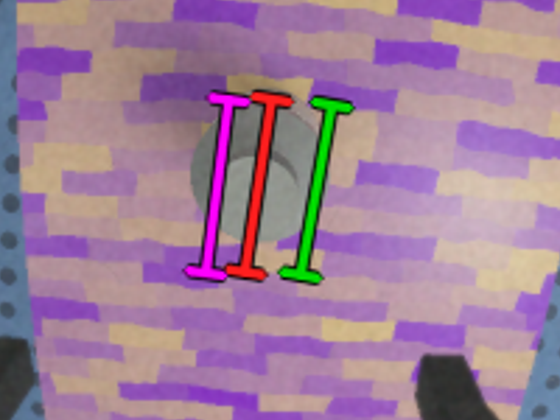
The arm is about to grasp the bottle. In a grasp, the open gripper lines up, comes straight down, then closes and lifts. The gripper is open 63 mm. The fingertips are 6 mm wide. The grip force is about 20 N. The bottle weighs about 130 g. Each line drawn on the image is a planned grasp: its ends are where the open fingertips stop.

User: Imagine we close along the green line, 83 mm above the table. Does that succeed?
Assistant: No.
